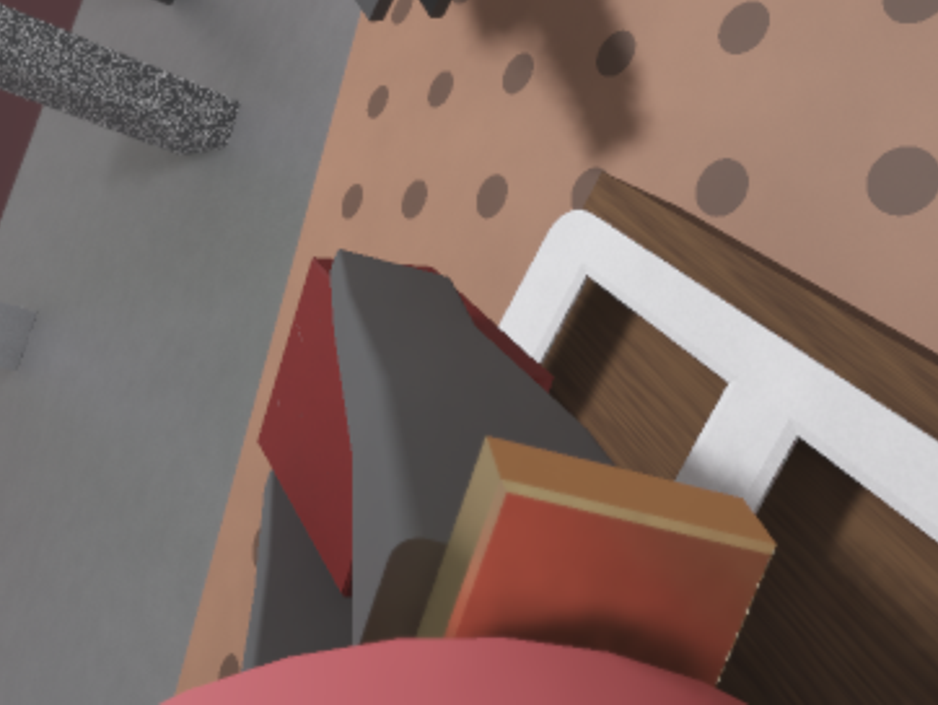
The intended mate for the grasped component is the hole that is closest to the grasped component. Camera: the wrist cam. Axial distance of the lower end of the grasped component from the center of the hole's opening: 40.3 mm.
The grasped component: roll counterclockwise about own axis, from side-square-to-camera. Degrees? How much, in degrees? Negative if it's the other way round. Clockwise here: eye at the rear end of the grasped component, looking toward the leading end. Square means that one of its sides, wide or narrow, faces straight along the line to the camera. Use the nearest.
-34
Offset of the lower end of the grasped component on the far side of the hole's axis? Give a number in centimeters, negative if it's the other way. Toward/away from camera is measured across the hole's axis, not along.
-0.4
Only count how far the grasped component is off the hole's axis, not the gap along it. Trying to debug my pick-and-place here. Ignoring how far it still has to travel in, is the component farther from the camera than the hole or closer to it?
Closer
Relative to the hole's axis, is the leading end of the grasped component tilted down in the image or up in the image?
up
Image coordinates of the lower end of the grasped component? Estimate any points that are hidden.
[456, 411]
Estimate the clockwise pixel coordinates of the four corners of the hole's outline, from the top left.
[583, 273], [726, 381], [613, 583], [494, 440]
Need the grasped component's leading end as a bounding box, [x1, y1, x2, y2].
[380, 270, 553, 575]
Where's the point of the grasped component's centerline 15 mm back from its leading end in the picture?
[389, 412]
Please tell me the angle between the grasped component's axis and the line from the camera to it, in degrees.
53
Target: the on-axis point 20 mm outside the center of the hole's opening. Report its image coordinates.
[528, 394]
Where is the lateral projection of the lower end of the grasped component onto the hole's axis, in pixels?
[451, 371]
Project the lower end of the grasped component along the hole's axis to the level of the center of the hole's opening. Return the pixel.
[606, 451]
